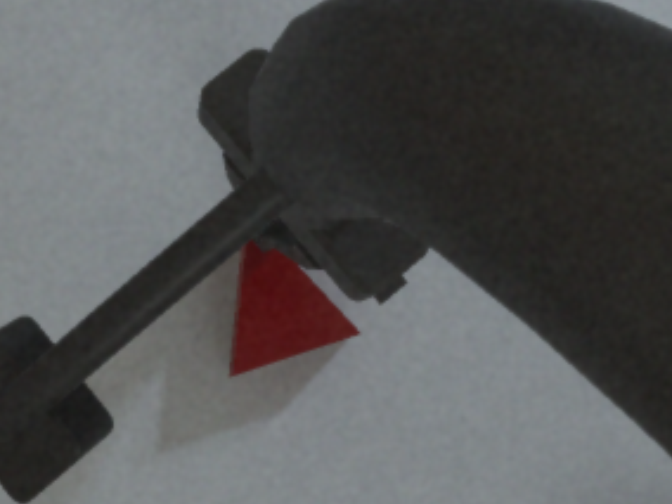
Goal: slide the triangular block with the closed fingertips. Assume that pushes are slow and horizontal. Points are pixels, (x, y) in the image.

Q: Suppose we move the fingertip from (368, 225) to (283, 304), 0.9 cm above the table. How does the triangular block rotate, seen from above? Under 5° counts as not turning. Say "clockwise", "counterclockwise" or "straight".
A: straight
